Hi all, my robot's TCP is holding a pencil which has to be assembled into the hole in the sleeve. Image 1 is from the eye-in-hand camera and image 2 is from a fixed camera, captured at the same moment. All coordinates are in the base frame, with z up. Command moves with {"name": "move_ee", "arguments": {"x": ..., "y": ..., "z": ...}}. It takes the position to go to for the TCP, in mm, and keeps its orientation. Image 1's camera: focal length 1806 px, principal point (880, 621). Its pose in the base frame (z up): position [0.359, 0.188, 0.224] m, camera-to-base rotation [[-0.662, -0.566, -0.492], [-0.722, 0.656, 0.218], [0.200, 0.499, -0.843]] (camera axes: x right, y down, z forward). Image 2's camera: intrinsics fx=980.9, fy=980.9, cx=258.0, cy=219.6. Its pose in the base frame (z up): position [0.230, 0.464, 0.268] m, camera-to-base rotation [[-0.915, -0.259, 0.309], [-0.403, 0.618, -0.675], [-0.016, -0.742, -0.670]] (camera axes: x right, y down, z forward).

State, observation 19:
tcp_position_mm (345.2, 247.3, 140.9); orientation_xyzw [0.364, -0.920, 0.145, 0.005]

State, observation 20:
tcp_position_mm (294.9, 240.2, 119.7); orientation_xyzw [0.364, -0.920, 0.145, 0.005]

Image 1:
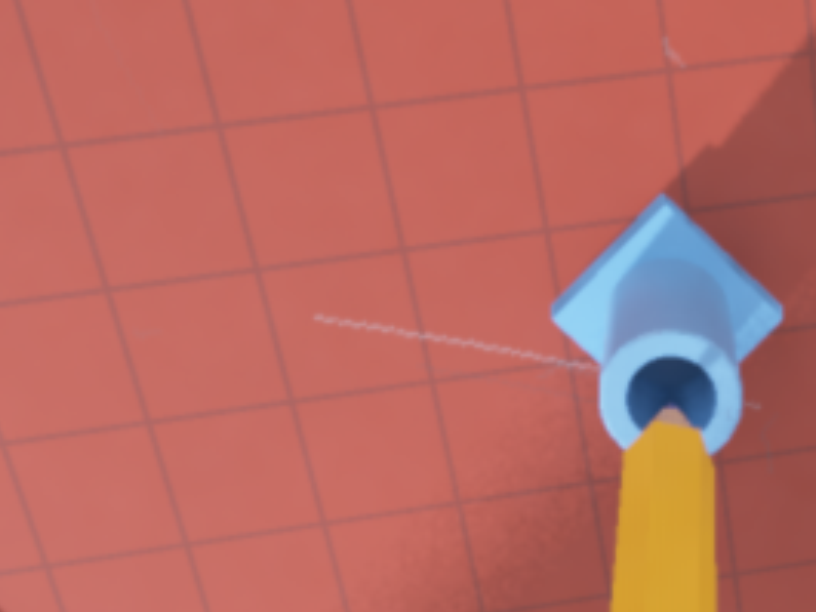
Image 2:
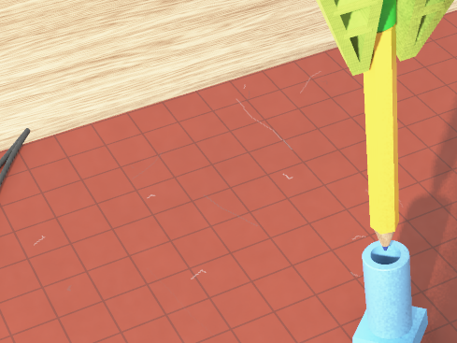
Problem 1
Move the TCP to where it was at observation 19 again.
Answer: {"name": "move_ee", "arguments": {"x": 345.2, "y": 247.3, "z": 140.9}}

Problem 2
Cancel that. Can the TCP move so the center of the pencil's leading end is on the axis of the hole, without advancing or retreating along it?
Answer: {"name": "move_ee", "arguments": {"x": 295.0, "y": 240.0, "z": 119.7}}
